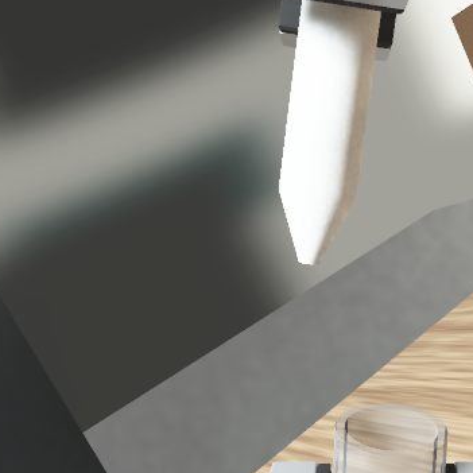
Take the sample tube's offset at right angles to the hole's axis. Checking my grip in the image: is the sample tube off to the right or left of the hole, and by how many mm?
Left, 15.5 mm
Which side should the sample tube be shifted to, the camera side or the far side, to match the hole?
The far side, 1.4 mm.
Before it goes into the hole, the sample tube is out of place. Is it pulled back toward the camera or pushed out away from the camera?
Pulled back
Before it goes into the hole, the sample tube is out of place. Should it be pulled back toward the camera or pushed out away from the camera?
Pushed out
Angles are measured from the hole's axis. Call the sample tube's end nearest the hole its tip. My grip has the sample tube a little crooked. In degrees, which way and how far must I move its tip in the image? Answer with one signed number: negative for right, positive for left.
-5.4°
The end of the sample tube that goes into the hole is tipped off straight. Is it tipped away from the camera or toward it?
toward
